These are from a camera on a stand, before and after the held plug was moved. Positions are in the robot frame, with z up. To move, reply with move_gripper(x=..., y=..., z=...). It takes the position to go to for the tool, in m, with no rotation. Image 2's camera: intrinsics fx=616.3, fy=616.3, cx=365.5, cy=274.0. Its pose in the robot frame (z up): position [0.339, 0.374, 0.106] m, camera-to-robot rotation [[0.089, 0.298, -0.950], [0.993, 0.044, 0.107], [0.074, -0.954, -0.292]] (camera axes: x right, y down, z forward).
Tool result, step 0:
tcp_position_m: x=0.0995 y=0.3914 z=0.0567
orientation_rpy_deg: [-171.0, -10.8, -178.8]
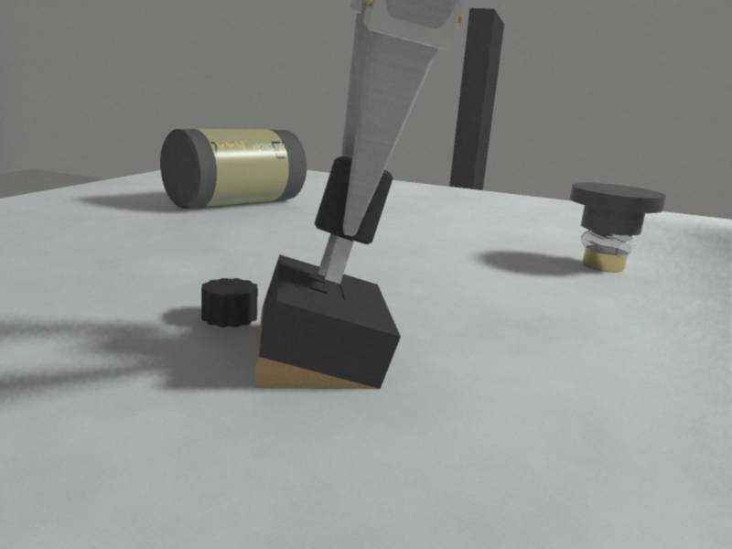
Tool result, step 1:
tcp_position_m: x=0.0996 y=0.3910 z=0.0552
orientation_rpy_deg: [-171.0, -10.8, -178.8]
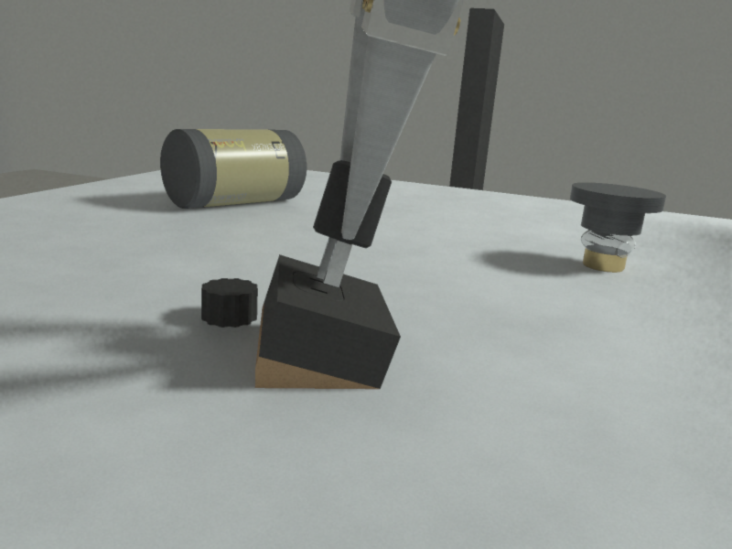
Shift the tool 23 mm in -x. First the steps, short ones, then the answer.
Now at x=0.0996 y=0.3910 z=0.0552
Move by x=-0.0230 y=0.0000 z=0.0000
x: 0.0996 - 0.0230 = 0.0766
y: 0.3910 + 0.0000 = 0.3910
z: 0.0552 + 0.0000 = 0.0552
Final answer: move_gripper(x=0.0766, y=0.3910, z=0.0552)
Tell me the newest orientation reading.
[-171.0, -10.8, -178.8]
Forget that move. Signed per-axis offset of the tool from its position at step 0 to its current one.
x=0.0001 y=-0.0004 z=-0.0015
